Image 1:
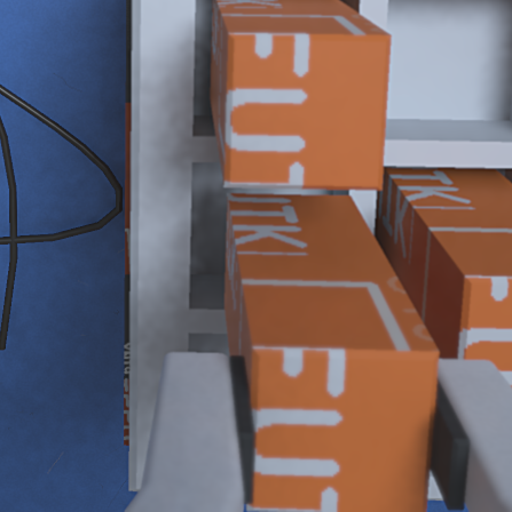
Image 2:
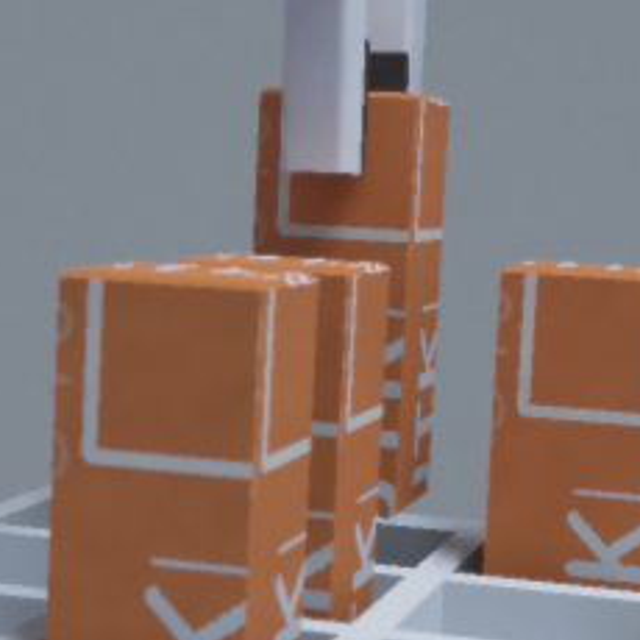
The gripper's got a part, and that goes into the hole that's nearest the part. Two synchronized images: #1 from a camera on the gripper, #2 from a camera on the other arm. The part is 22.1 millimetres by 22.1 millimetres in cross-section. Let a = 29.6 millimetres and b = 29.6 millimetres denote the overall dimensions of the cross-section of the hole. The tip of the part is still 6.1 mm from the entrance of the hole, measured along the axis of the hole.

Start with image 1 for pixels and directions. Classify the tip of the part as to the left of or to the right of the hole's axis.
right
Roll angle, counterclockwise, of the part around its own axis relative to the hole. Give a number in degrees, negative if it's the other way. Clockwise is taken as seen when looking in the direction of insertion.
0
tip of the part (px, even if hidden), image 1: [286, 250]
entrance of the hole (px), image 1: [268, 238]
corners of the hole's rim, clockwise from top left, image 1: [191, 162], [351, 165], [342, 312], [188, 308]
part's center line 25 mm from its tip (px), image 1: [304, 312]
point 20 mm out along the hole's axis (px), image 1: [279, 282]
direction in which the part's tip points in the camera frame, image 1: [0.03, -0.19, 0.98]
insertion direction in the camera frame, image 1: [0.03, -0.19, 0.98]
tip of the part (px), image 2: [337, 500]
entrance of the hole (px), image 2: [338, 538]
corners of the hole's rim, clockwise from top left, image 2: [210, 546], [271, 512], [457, 531], [415, 568]
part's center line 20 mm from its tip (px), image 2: [344, 363]
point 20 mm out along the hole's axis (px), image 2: [345, 403]
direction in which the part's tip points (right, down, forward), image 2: [-0.05, 0.99, 0.09]
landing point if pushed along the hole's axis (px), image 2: [334, 542]
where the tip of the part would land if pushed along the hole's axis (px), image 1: [282, 238]
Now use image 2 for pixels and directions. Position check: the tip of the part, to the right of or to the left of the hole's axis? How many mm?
1 mm left
